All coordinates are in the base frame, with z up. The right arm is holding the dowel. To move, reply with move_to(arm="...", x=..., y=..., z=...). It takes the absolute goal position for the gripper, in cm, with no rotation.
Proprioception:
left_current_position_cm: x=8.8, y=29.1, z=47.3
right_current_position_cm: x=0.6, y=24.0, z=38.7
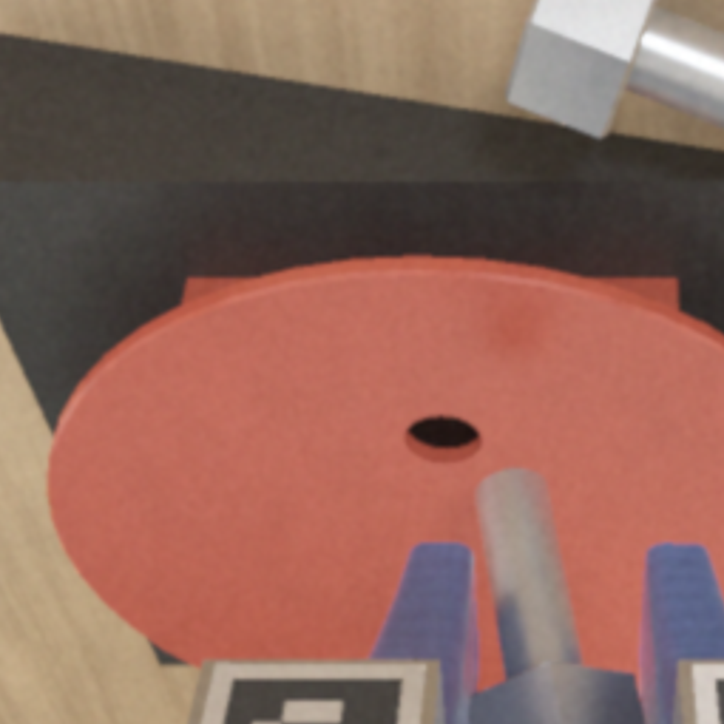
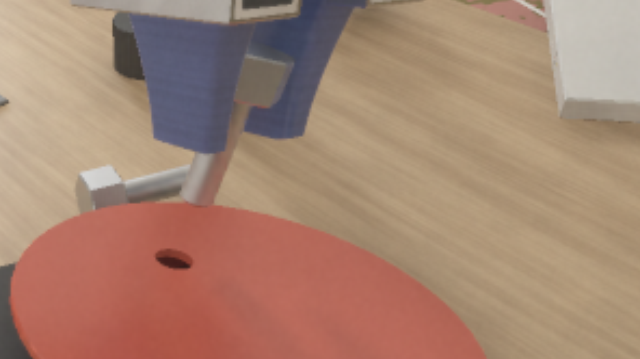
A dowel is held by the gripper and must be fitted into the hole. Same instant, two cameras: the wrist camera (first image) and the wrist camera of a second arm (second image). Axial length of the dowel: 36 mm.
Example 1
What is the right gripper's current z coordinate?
38.7
